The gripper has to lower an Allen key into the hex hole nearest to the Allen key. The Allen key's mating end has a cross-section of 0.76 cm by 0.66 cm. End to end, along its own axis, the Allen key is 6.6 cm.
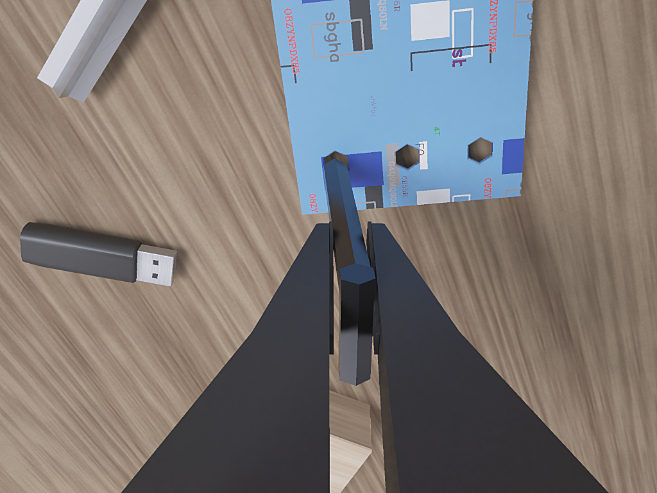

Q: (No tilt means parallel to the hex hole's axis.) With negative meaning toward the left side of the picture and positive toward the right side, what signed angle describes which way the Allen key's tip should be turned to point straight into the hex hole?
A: +5°
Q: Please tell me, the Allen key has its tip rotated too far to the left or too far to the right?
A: Too far to the left.
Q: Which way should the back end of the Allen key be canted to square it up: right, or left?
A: It should be canted left.
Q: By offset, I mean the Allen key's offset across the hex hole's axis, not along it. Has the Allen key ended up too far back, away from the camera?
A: Yes
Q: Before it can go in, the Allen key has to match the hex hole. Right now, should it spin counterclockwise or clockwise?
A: counterclockwise
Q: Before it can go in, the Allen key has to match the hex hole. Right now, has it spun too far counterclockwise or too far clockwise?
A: clockwise
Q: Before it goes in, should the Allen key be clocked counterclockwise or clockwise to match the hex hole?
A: counterclockwise
